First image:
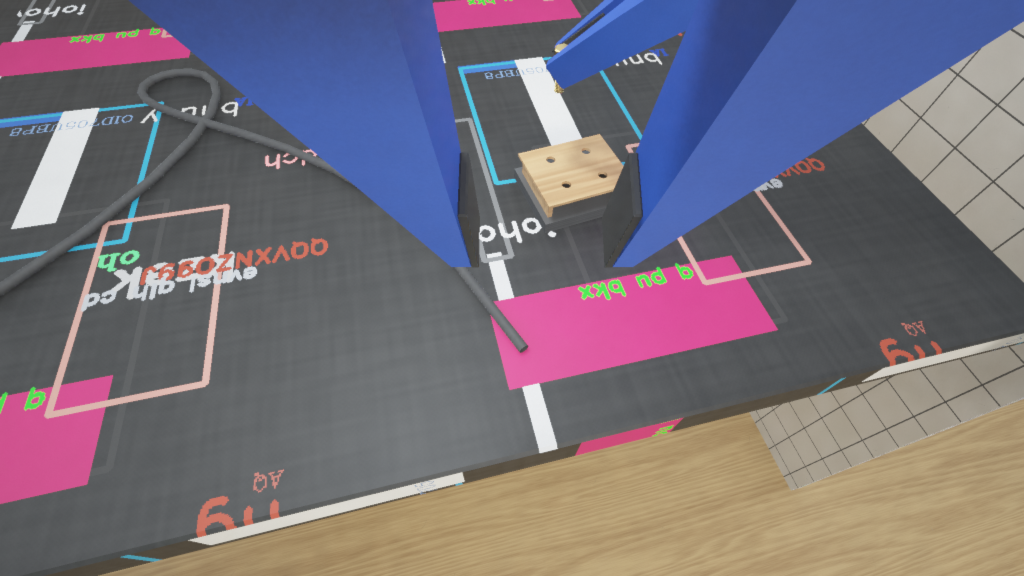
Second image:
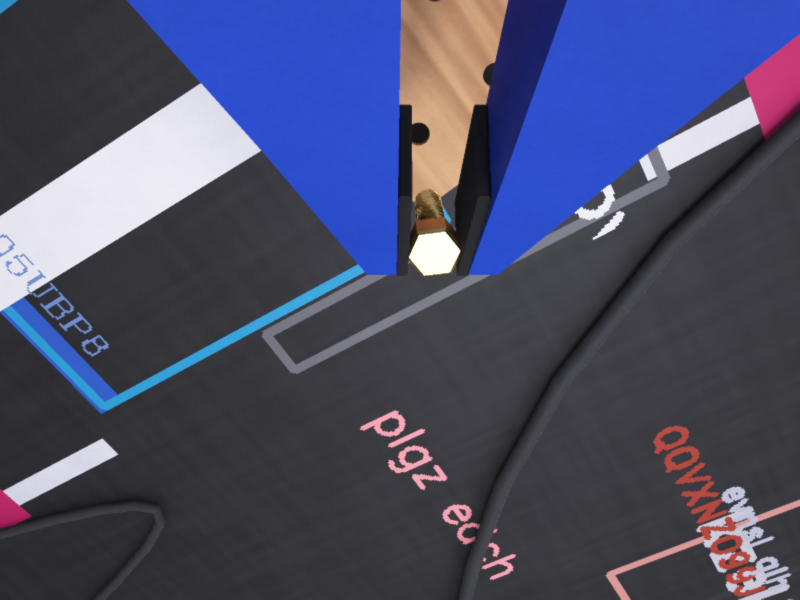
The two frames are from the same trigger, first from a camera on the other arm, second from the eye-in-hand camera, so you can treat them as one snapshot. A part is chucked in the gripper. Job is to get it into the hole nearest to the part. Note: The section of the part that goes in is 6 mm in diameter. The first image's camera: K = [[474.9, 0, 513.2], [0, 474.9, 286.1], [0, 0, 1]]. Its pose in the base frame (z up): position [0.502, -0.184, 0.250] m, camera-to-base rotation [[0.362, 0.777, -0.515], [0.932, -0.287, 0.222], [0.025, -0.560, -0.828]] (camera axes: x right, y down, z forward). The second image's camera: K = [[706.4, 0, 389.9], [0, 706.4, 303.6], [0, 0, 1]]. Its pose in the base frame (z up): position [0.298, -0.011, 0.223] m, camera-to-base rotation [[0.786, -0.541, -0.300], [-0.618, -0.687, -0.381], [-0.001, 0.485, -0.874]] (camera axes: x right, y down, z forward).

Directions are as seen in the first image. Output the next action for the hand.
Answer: It's lined up and straight, so slide it straight in.
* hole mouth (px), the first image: [550, 159]
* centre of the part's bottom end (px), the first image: [558, 91]
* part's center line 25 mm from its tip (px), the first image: [563, 51]
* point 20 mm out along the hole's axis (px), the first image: [553, 136]
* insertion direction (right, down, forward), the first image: [-0.02, 0.56, 0.83]
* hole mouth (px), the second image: [418, 134]
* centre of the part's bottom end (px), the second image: [428, 201]
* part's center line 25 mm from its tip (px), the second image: [434, 249]
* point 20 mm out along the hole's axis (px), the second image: [421, 155]
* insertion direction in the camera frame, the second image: [0.00, -0.49, 0.87]
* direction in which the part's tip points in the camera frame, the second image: [0.00, -0.49, 0.87]
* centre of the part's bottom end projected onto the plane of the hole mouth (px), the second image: [419, 133]
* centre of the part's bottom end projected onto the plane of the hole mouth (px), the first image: [550, 160]

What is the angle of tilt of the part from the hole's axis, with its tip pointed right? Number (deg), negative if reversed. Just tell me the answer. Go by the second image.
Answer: 0
